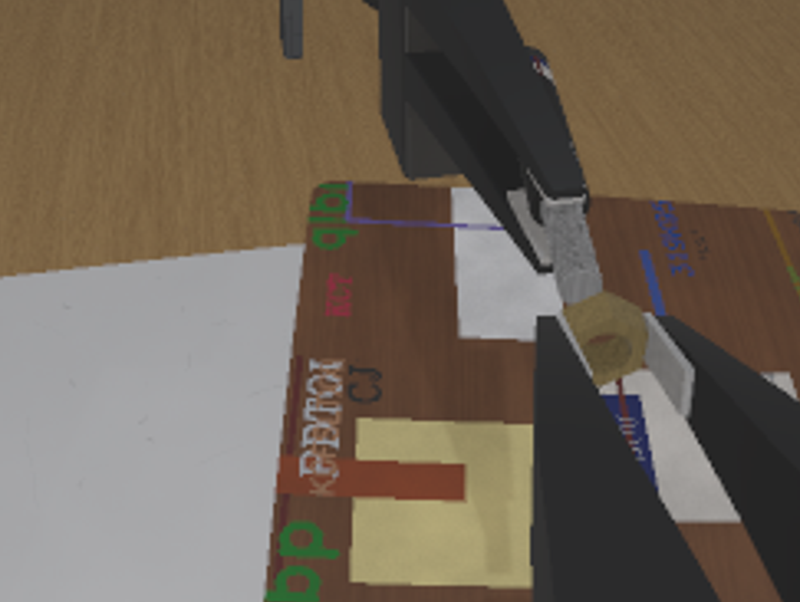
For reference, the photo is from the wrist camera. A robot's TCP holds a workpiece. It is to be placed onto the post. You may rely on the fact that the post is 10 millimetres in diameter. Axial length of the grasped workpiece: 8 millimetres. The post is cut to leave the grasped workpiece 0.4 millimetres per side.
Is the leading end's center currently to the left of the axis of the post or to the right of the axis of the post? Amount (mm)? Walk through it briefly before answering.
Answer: Leading end at (598, 324), post at (580, 289)
Gap along the axis ≈ 11.1 mm
Pushed straight on, it lands at (589, 289)
Its miss has a component of 8.4 px right
Scale that way ≈ 4.71 px/mm
Offset = 8.4 / 4.71 = 1.8 mm
Answer: right, 1.8 mm
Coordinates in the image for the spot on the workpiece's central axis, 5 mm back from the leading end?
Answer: (602, 341)
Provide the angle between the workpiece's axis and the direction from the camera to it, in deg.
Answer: 43°
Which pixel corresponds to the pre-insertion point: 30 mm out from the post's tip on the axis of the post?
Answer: (604, 393)
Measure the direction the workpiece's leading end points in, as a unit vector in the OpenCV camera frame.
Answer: [0.00, -0.63, 0.78]
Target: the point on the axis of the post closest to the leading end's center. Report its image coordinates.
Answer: (589, 324)
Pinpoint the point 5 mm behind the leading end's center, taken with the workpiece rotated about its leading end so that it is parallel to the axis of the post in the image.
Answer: (602, 341)
